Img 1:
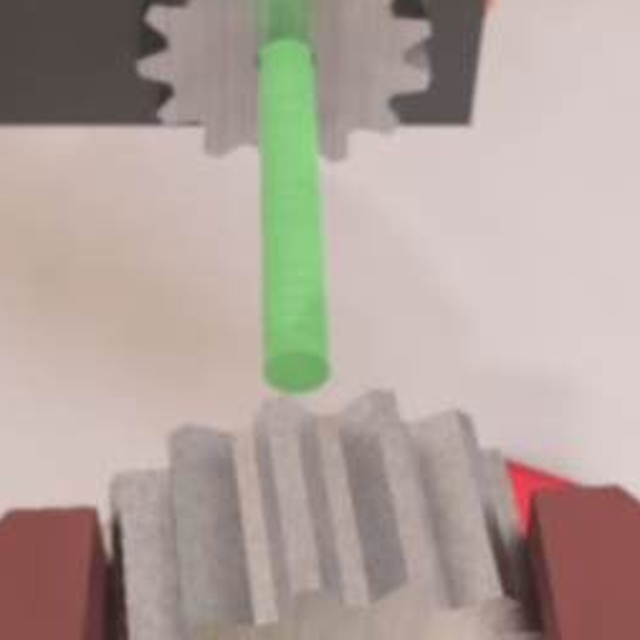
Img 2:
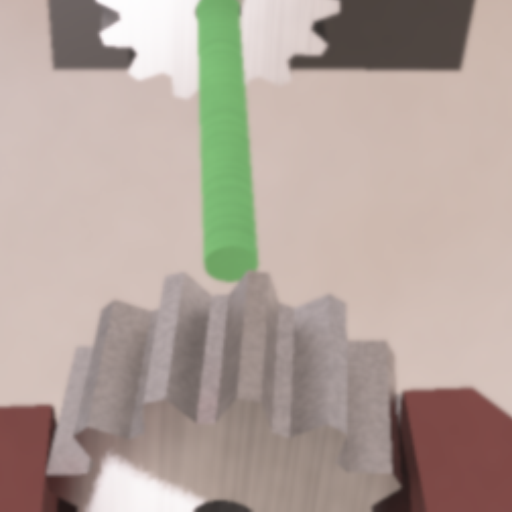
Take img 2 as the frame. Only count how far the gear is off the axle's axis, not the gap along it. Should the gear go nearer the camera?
Yes

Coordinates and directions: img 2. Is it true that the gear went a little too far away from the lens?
Yes

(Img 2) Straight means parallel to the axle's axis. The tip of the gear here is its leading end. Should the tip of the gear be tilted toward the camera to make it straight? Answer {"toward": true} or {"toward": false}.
{"toward": true}

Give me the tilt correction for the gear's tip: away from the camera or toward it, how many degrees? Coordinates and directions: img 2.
Toward the camera, 7°

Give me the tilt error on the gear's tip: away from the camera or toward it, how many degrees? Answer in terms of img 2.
Away from the camera, 7°

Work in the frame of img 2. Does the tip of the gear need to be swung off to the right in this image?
No.
